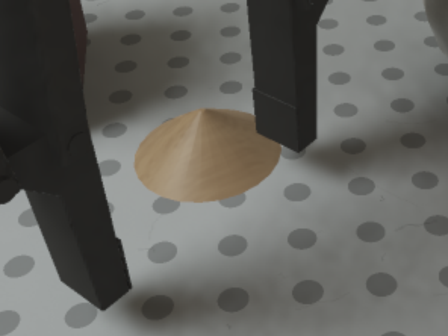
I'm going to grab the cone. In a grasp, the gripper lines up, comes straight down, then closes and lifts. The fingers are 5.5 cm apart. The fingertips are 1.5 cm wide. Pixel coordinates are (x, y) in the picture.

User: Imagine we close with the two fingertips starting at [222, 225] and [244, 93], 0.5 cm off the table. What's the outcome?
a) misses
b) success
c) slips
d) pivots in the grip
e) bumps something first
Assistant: c
